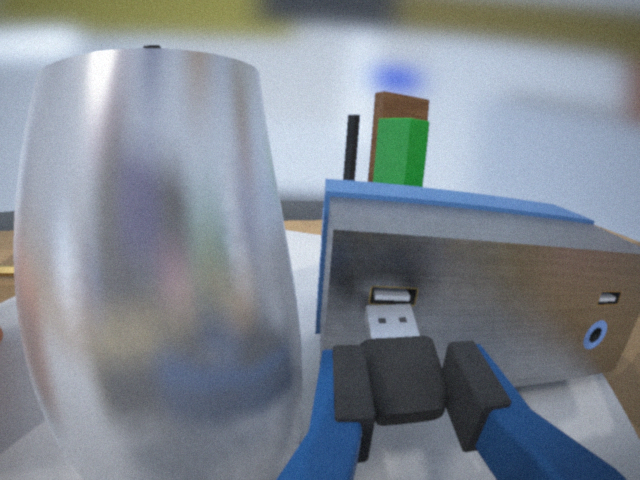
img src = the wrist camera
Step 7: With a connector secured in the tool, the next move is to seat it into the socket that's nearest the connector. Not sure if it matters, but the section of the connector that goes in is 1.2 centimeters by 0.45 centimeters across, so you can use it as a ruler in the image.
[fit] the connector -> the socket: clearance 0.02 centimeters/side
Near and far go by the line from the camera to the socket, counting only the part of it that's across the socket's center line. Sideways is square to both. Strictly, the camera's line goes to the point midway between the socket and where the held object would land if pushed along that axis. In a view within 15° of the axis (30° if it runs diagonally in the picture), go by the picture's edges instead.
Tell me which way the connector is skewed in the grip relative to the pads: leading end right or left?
left
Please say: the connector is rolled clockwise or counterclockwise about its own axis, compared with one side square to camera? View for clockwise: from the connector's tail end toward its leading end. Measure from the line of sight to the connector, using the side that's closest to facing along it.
clockwise
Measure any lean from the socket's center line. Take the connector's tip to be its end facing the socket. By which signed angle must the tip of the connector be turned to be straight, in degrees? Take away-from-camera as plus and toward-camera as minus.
+16°
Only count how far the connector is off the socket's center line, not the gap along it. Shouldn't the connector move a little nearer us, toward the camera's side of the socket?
Yes
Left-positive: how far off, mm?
2.8 mm
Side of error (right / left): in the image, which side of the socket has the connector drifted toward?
Left
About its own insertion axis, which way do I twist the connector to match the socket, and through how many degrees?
Clockwise, through 3 degrees.
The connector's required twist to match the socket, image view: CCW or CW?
CW
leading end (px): (387, 310)
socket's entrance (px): (393, 296)
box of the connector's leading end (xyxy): [364, 303, 410, 316]
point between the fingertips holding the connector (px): (403, 367)
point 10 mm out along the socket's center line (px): (401, 314)
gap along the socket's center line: 2.4 mm
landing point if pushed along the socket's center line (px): (385, 306)
